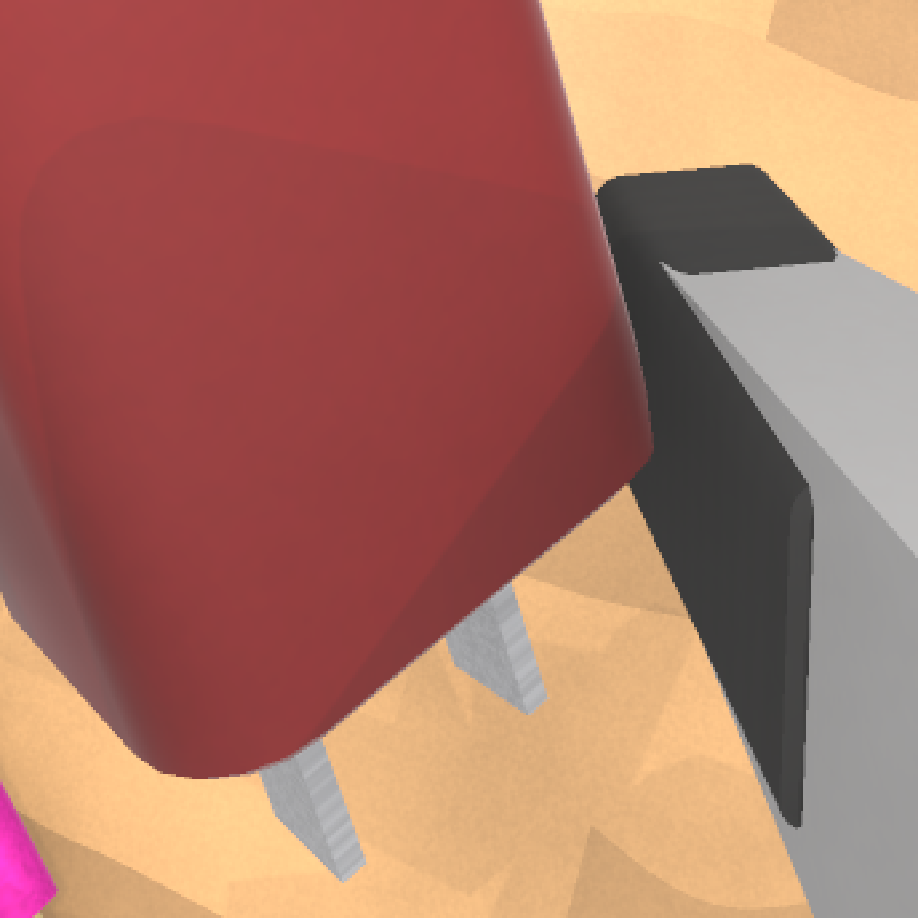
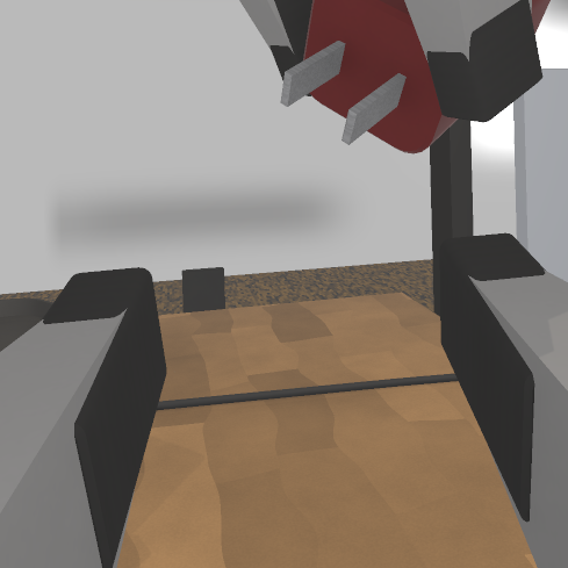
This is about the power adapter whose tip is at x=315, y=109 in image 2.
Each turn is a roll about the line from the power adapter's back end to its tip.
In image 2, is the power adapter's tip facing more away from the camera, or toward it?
toward
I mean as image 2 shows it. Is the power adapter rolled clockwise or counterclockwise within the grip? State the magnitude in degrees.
clockwise, 31°
